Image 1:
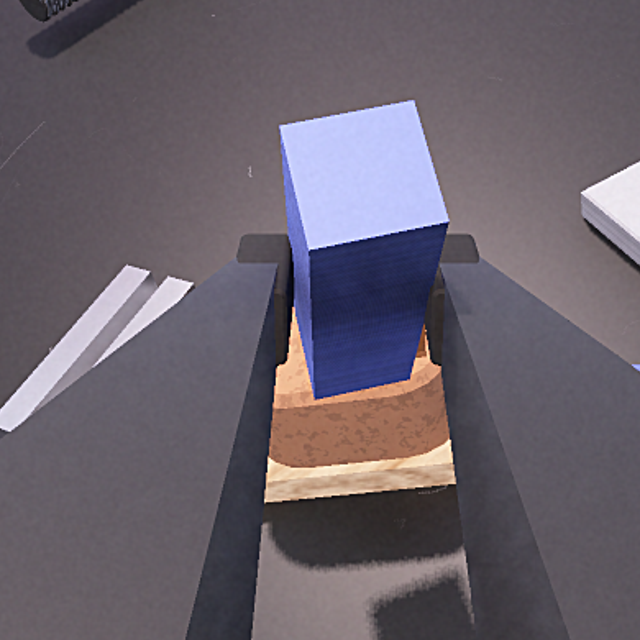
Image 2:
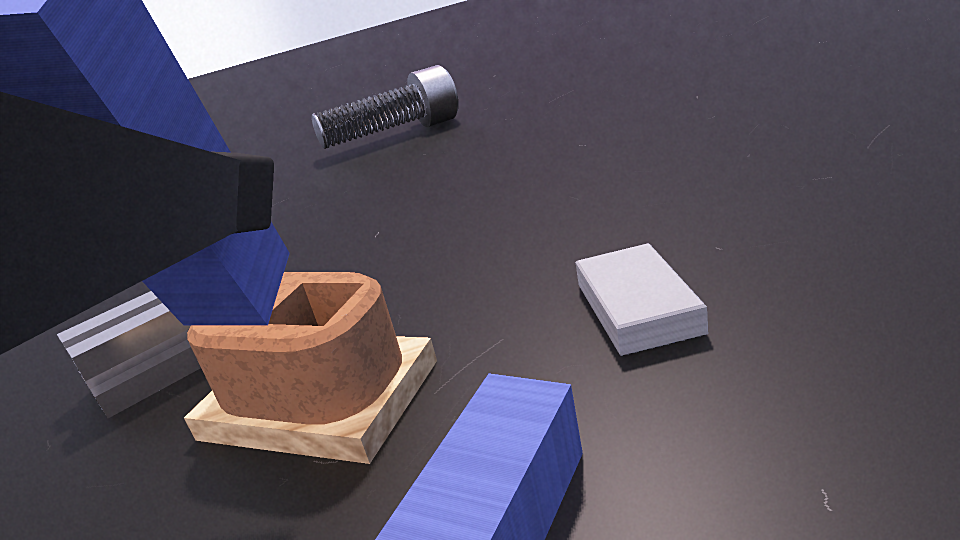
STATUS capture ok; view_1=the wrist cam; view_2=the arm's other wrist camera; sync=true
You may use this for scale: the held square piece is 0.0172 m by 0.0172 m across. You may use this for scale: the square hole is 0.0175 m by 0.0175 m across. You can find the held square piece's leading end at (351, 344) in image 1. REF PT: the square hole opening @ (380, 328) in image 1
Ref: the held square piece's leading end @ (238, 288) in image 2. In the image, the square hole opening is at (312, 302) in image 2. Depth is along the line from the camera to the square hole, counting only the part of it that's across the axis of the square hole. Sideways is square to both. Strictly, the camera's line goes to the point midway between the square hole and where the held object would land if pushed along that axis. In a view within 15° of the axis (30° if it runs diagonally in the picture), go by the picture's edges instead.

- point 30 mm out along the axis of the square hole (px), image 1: (350, 215)
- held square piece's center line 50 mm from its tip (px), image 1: (359, 227)
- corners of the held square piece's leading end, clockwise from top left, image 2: (211, 254), (289, 253), (267, 325), (183, 325)
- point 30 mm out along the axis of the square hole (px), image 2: (266, 178)
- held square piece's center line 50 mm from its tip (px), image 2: (87, 84)
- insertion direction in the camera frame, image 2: [0.20, 0.87, 0.45]
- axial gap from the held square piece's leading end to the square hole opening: 12.9 mm
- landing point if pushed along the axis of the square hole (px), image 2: (260, 341)
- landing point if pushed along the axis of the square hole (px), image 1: (365, 389)
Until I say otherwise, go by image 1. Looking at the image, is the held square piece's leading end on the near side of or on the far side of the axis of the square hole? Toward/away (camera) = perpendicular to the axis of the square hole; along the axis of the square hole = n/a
near side
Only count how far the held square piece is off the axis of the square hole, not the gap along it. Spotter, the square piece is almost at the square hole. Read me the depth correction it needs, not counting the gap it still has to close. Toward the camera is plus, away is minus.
-14.1 mm
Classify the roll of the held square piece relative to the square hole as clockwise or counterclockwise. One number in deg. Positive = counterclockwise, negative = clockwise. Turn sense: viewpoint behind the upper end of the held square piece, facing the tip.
12
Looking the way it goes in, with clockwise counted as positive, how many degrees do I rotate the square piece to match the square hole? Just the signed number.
+12
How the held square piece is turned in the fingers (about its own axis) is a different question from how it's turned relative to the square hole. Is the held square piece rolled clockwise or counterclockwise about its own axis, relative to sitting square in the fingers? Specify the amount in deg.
counterclockwise, 13 degrees
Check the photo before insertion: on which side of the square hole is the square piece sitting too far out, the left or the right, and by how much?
The left, 6.1 mm
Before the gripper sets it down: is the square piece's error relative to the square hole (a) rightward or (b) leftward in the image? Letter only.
b
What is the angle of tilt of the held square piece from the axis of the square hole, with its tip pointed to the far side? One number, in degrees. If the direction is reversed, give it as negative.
26
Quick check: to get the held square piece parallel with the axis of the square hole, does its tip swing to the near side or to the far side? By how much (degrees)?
near side, 26 degrees
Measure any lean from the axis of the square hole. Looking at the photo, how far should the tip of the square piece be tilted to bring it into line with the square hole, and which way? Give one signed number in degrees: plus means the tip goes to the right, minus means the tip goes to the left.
7°
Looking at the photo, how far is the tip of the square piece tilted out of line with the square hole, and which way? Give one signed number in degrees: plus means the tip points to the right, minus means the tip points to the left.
-7°
